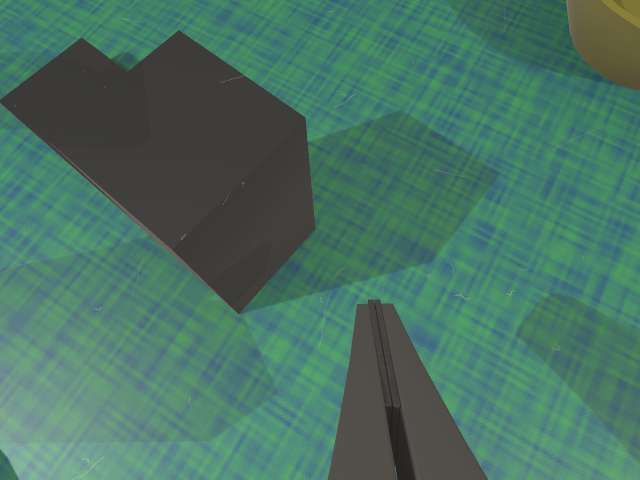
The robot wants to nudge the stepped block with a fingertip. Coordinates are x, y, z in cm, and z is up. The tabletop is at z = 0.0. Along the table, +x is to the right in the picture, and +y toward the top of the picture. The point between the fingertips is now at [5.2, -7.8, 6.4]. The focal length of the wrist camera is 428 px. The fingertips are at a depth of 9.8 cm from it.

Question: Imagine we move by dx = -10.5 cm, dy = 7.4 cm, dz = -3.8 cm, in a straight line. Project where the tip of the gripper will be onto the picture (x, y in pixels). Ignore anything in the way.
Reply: [78, 147]

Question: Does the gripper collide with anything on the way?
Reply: Yes

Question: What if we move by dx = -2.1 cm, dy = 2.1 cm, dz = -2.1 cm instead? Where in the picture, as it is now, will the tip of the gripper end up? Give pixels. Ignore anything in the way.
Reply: [292, 268]

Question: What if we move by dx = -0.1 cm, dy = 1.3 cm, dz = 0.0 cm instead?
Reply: [364, 273]

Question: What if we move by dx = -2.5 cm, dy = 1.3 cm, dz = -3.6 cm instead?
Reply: [282, 305]

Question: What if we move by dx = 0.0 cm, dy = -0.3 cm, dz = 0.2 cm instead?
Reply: [375, 339]

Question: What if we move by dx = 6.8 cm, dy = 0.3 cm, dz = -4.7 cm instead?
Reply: [565, 341]

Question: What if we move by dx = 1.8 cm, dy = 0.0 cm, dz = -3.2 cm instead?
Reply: [421, 344]

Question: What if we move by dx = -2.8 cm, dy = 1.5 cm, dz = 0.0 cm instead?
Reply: [254, 265]
